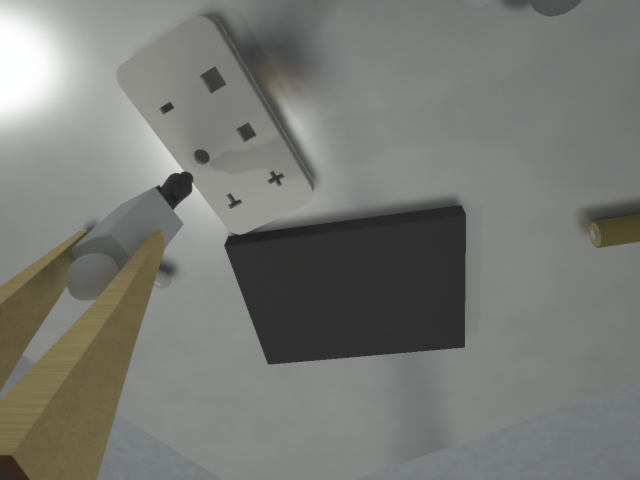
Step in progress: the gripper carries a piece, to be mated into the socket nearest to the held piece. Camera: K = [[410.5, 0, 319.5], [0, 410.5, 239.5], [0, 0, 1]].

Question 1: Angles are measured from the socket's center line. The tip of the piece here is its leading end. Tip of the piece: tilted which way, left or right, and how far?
4° to the right
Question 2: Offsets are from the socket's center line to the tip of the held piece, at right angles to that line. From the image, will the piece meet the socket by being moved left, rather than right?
No
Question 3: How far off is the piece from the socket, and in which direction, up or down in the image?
6 mm down
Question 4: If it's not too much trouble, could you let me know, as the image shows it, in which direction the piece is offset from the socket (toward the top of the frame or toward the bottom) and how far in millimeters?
Toward the bottom of the frame, 6 mm
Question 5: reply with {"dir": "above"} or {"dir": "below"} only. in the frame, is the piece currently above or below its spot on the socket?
{"dir": "below"}
